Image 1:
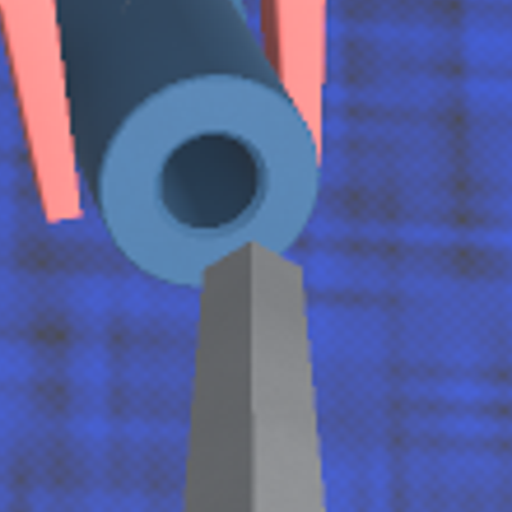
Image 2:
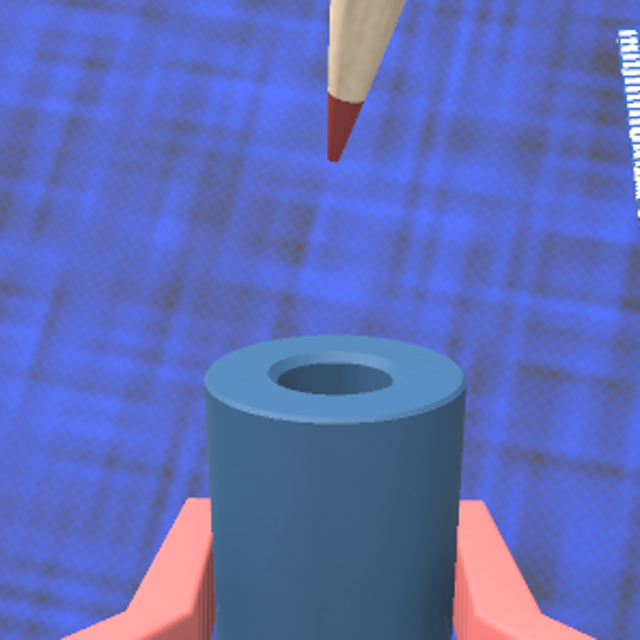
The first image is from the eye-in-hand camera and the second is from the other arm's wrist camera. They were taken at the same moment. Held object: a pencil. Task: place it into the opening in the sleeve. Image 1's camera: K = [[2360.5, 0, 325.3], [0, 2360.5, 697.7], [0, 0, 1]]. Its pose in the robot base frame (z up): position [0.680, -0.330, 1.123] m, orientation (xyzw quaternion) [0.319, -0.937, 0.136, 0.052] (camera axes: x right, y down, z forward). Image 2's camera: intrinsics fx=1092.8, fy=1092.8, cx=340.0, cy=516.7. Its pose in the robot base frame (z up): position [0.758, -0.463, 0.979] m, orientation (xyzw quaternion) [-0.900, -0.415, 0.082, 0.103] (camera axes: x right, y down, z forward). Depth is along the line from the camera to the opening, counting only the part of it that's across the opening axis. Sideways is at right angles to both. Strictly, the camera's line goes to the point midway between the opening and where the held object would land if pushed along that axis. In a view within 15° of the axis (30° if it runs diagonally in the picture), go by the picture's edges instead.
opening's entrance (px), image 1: (210, 185)
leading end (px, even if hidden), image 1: (252, 246)
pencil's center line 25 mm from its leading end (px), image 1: (253, 300)
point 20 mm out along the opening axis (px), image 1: (251, 265)
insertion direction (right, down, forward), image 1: [-0.25, -0.59, 0.77]
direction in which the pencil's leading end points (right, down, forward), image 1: [-0.03, -0.38, 0.92]
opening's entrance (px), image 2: (335, 372)
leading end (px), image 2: (333, 159)
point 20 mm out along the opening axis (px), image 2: (336, 157)
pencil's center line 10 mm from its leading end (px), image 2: (357, 43)
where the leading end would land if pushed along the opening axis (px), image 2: (332, 379)
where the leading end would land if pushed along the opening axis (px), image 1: (211, 167)
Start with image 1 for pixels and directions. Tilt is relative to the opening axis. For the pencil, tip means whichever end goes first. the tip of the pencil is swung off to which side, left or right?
right
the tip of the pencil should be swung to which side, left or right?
left
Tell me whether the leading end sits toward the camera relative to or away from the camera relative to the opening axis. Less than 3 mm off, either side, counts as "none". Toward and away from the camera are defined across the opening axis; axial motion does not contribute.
none
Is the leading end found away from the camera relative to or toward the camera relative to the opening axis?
toward
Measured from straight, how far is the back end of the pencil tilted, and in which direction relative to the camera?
19°, toward the camera
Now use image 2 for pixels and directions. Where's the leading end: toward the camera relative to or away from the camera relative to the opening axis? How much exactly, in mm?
2.2 mm toward
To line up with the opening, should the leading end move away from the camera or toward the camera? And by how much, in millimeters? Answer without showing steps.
2.2 mm away
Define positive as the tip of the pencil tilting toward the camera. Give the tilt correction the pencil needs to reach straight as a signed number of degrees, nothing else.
16
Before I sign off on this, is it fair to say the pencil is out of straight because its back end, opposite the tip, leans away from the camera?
No
